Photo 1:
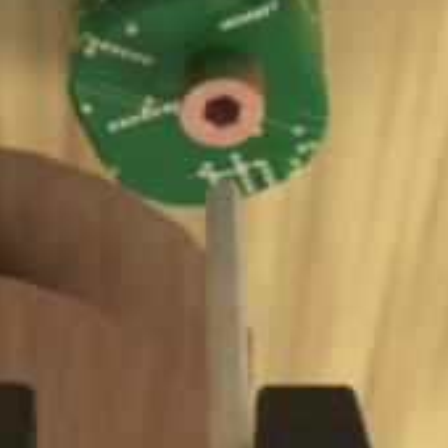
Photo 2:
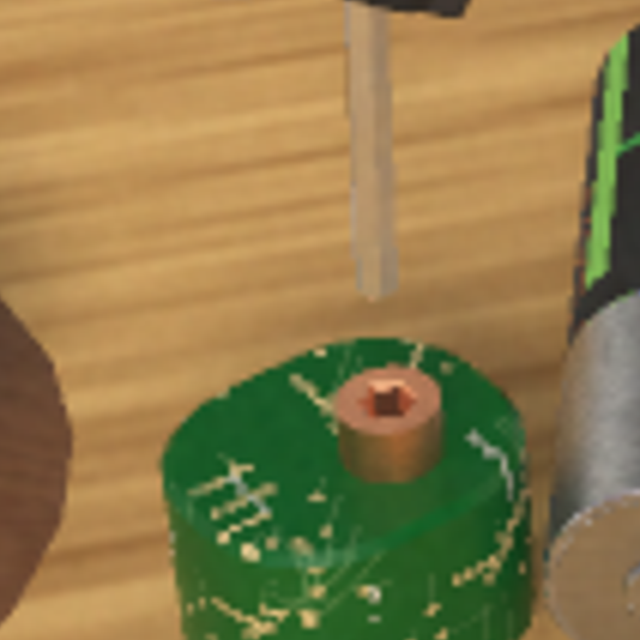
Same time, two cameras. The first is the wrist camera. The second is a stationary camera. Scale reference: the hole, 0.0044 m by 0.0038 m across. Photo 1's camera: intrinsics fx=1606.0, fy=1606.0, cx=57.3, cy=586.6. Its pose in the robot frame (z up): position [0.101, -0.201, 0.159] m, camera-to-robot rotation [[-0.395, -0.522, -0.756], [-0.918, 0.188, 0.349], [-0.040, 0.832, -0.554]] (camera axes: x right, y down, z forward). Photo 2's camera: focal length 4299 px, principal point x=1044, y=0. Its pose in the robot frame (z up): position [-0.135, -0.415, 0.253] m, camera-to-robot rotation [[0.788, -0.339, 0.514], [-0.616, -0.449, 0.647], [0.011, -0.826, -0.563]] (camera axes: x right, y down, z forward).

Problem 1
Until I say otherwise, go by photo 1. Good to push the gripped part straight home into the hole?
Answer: Not yet. Tilt the gripped part's back end 3° away from the camera, pivoting on its tip. Twist it 23° counterclockwise, as seen from its back end. Then push it straight in.
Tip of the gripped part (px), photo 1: x=223, y=191
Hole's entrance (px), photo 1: x=221, y=113
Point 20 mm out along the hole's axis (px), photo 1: x=225, y=251
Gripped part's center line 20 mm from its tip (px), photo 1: x=227, y=334
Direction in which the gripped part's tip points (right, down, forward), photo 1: [0.04, -0.81, 0.59]
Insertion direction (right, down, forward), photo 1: [0.04, -0.83, 0.55]
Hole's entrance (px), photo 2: x=387, y=399
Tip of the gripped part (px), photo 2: x=377, y=287
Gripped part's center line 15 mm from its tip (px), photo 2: x=371, y=136
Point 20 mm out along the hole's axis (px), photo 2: x=368, y=205
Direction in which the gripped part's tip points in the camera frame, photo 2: [-0.05, 0.83, 0.55]
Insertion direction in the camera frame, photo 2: [-0.01, 0.83, 0.56]
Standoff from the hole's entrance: 11.7 mm
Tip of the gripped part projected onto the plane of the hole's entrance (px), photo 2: x=387, y=399
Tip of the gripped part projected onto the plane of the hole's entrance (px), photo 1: x=221, y=113
